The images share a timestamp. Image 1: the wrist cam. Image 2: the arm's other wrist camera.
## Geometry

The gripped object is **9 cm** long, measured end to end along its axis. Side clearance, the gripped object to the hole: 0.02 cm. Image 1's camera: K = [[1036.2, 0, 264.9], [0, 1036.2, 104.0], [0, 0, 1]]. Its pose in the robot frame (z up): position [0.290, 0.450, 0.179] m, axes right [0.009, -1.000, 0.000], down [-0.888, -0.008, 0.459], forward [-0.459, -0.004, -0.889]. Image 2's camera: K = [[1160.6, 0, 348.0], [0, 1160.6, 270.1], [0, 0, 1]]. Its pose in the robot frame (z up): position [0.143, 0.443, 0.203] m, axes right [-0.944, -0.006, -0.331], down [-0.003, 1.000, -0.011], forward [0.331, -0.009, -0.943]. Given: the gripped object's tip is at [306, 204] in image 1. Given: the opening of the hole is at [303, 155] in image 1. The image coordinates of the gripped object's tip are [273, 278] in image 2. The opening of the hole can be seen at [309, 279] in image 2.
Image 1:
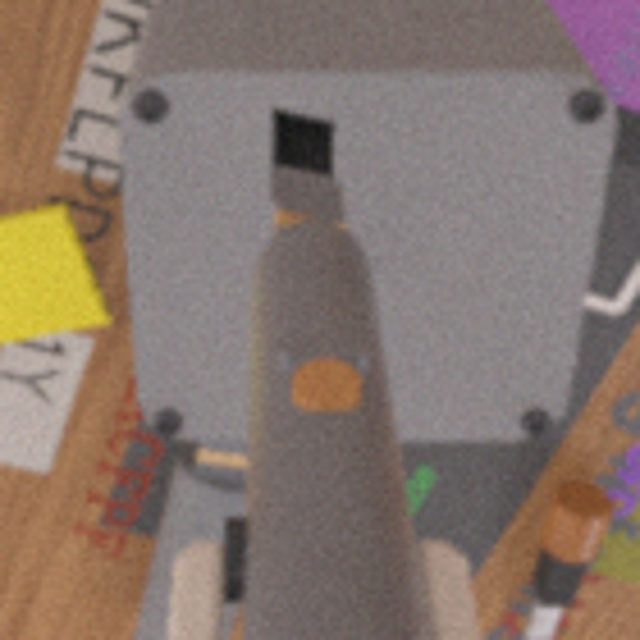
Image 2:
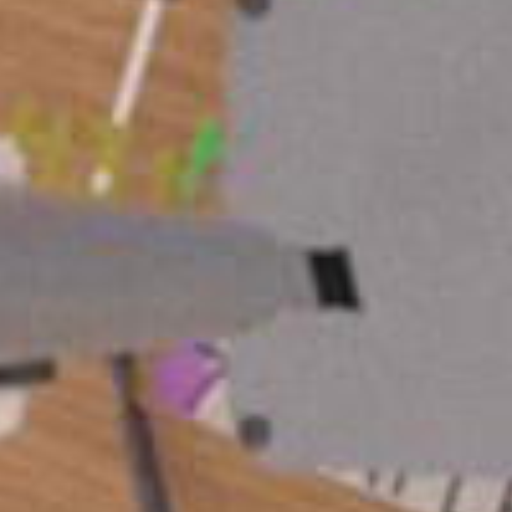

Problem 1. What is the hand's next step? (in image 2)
It's lined up and straight, so slide it straight in.
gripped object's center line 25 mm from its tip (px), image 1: [313, 314]
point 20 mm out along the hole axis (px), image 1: [307, 227]
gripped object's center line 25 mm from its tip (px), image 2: [192, 277]
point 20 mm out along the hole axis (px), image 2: [256, 278]
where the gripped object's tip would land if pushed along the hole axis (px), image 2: [309, 279]
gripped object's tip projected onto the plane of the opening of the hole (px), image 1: [303, 155]
